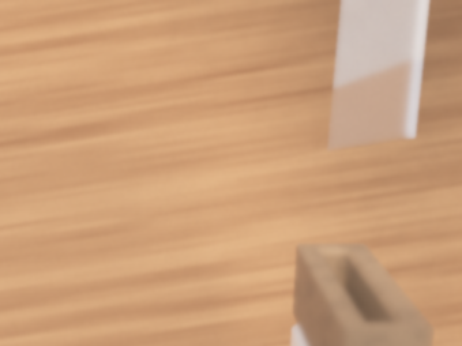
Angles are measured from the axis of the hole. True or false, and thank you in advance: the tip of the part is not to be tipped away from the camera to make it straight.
False
